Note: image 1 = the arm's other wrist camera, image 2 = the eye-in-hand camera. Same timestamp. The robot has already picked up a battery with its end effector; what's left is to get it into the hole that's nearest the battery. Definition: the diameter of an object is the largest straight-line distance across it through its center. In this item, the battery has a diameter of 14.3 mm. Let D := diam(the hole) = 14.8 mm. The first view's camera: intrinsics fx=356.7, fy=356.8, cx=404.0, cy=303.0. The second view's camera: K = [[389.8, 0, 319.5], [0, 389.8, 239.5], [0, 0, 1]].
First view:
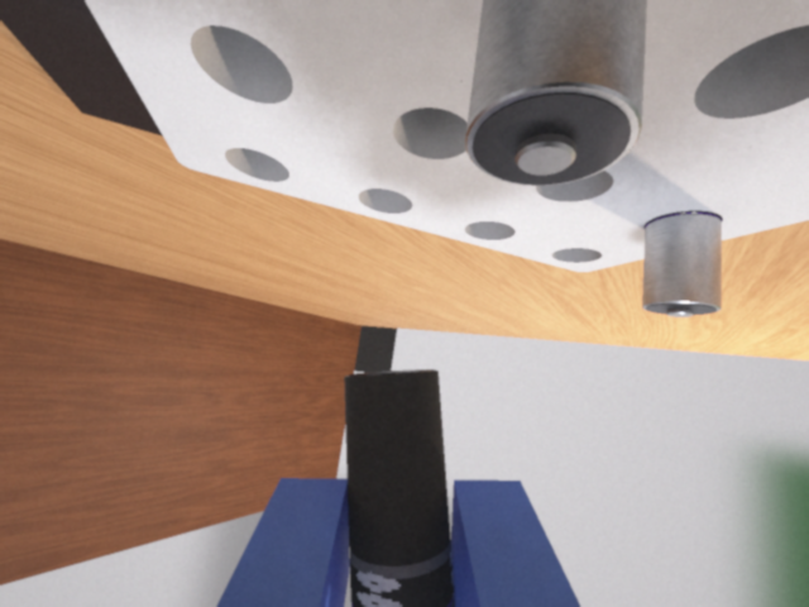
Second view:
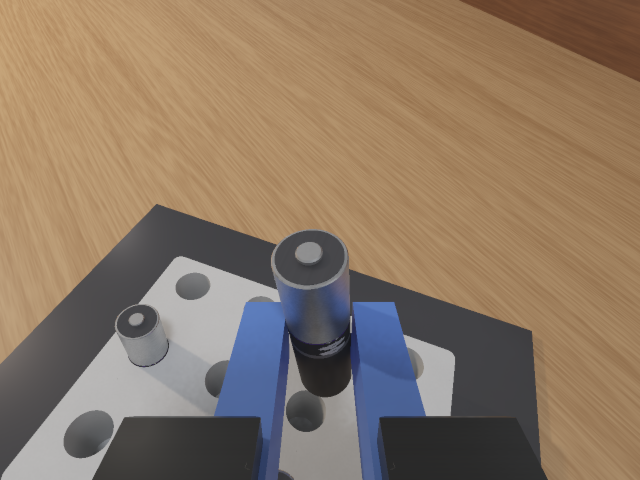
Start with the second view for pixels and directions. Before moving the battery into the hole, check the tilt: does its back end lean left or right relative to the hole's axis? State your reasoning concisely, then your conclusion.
Leading end at [325, 371]
50 mm back along its center line: [309, 255]
If it were straight, that would be at [364, 255]
The difference has a component of 51.8 px left
At about 5.47 px/mm, that's 51.8 / 5.47 = 9.5 mm
Its back end leans asin(9.5 / 50) = 11° that way, so its leading end points right
Answer: left
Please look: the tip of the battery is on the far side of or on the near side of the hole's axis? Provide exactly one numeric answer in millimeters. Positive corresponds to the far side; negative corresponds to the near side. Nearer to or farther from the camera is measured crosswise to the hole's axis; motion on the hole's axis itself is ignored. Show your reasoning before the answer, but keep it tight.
The second view: leading end at [325, 371], hole at [306, 410]
The first view: leading end at [391, 371], hole at [432, 136]
Let g be the gap along the axis, d the offset away from the second view's camera, and s the offset to the right in the second view
s ≈ 2.3 mm
In the second view it looks 10.9 mm out along the axis: 0.34 g + 0.94 d - 0.02 s = 10.9
In the first view it looks 32.9 mm out along the axis: 0.82 g + 0.54 d - 0.16 s = 32.9
Solving: g = 43.2 mm, d = -4.0 mm
Answer: -4.0
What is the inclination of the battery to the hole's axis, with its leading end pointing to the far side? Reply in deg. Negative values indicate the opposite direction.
4
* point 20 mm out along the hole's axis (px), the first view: [417, 239]
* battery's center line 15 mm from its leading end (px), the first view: [396, 476]
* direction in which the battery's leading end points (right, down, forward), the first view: [-0.06, -0.98, 0.16]
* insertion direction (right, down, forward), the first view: [0.14, -0.98, 0.16]
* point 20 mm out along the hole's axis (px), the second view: [312, 388]
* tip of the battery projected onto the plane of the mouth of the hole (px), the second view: [308, 423]
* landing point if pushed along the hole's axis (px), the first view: [428, 119]
